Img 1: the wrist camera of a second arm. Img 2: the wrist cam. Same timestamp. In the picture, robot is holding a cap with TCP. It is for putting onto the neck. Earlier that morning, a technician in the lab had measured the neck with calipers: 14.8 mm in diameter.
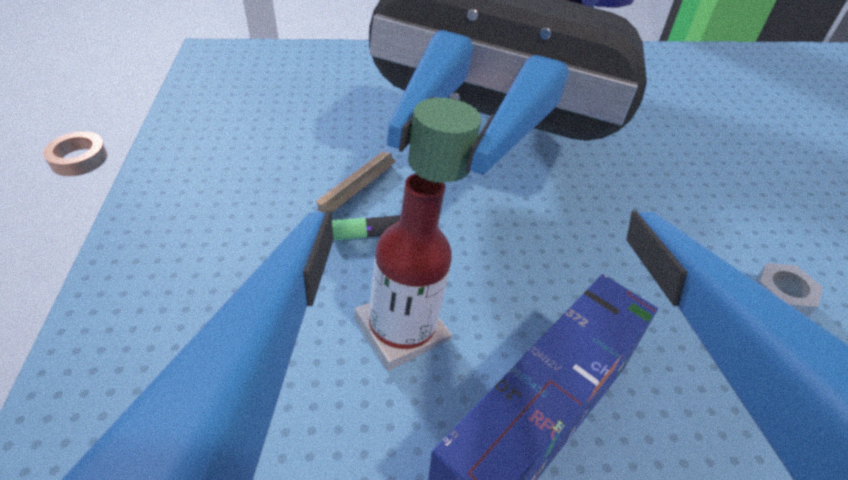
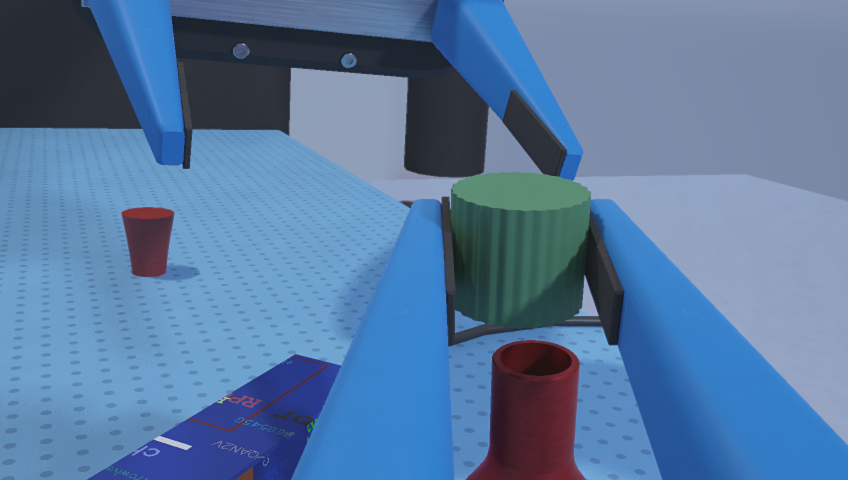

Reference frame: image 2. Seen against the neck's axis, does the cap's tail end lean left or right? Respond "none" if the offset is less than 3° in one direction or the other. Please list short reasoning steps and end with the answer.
Leading end at [515, 299]
10 mm back along its center line: [517, 243]
If it were straight, that would be at [517, 243]
The difference has a component of 0.7 px right
At about 6.21 px/mm, that's 0.7 / 6.21 = 0.1 mm
Its tail end leans asin(0.1 / 10) = 1° that way, so its leading end points left
Final answer: none
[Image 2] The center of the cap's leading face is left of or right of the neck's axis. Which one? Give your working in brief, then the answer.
Leading end at [515, 299], neck at [535, 358]
Gap along the axis ≈ 10.6 mm
Pushed straight on, it lands at [512, 357]
Its miss has a component of 22.9 px left
Scale that way ≈ 5.94 px/mm
Offset = 22.9 / 5.94 = 3.9 mm
Final answer: Left
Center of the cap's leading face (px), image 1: [439, 163]
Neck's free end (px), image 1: [425, 183]
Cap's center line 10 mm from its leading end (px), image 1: [443, 138]
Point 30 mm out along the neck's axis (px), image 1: [437, 109]
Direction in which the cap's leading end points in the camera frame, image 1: [-0.12, 0.73, 0.67]
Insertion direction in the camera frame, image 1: [-0.13, 0.73, 0.67]
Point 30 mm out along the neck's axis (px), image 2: [543, 187]
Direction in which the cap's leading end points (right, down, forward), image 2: [-0.01, 0.94, 0.33]
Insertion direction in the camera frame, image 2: [0.00, 0.94, 0.33]
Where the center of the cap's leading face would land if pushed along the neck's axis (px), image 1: [435, 187]
